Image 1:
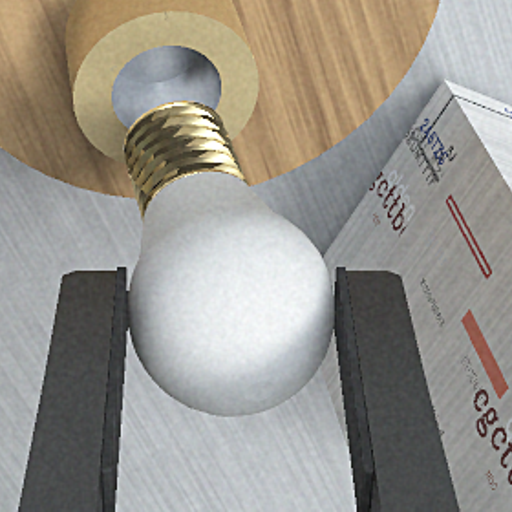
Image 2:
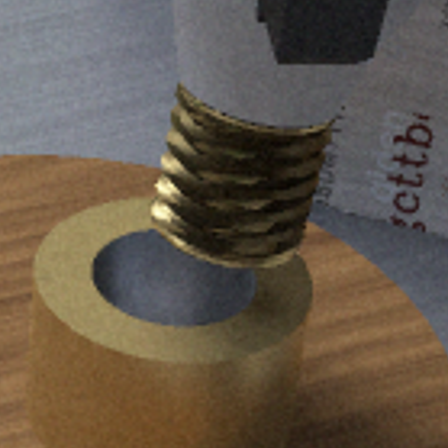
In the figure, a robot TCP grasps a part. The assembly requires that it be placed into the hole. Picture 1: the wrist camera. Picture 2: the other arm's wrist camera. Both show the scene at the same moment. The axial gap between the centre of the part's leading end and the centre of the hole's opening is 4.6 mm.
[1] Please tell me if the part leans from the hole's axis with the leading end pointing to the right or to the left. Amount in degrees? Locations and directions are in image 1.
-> Left, 3.3°
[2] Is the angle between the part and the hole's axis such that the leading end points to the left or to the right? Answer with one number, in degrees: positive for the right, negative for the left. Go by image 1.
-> -3.3
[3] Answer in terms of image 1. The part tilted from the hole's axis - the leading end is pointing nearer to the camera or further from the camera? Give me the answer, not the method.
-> Nearer
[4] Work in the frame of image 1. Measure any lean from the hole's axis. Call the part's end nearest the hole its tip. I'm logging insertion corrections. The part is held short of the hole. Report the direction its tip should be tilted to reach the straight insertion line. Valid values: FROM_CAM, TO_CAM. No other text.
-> FROM_CAM
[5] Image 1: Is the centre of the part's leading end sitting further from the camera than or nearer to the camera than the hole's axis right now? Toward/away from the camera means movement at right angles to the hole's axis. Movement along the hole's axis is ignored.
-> Further
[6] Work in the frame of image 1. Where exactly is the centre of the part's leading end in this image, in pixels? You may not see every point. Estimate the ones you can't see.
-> [173, 138]
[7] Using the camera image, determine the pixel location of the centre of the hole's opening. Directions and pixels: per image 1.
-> [167, 93]
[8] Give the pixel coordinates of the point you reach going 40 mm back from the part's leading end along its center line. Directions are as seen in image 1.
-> [257, 385]
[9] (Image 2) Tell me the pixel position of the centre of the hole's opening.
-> [174, 276]
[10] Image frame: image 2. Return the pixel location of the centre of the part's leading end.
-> [225, 231]
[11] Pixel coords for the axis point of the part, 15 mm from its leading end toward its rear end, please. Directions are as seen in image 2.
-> [262, 77]
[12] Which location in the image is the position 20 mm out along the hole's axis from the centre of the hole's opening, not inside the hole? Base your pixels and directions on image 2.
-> [196, 80]
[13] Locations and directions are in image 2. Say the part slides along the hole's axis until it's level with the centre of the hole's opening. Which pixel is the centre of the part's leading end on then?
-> [219, 274]
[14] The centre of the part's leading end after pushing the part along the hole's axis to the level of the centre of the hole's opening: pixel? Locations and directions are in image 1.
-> [168, 119]
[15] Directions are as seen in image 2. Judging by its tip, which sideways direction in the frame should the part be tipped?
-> Right
